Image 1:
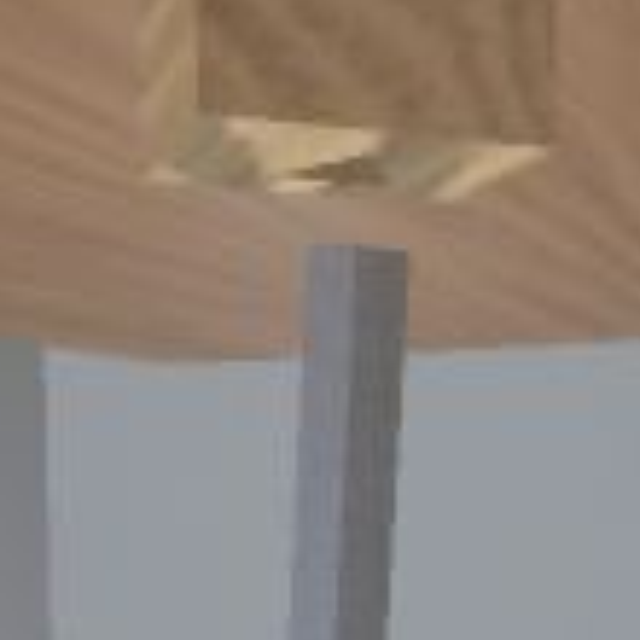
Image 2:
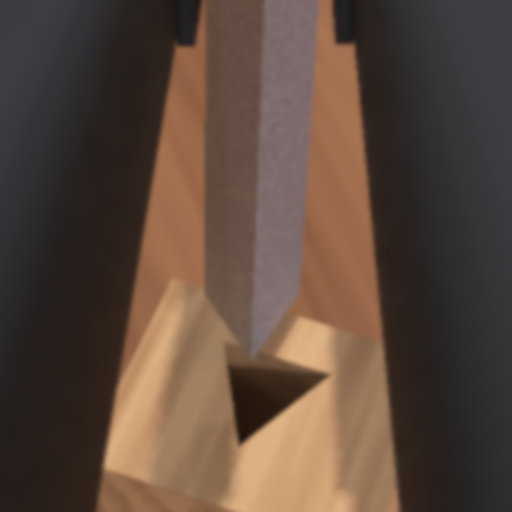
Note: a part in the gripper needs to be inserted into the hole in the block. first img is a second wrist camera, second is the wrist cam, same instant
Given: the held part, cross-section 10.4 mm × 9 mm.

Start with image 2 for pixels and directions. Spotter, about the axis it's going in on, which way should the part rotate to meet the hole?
Clockwise
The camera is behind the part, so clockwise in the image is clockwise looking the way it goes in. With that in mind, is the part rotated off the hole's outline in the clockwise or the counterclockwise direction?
It's rotated off in the counterclockwise direction.
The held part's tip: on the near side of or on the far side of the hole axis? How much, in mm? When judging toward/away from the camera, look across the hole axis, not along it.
far side, 5.5 mm
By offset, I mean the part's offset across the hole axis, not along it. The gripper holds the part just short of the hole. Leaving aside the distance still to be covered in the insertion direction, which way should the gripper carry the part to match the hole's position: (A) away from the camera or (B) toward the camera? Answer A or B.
B
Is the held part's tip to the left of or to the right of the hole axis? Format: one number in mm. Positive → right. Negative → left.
-0.6
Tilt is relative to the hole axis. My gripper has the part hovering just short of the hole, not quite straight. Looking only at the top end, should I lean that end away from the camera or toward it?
Toward the camera.
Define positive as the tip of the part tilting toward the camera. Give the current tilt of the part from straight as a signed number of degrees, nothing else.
7
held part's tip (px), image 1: [358, 247]
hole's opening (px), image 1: [343, 172]
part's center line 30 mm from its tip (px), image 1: [341, 547]
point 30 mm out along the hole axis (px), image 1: [348, 493]
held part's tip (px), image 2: [251, 315]
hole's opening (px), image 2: [264, 386]
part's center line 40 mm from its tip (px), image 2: [261, 47]
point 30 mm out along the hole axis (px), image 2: [249, 239]
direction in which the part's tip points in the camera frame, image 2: [-0.11, 0.75, 0.65]
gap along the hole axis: 6.0 mm
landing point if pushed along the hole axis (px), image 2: [254, 342]
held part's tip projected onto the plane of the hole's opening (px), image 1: [357, 186]
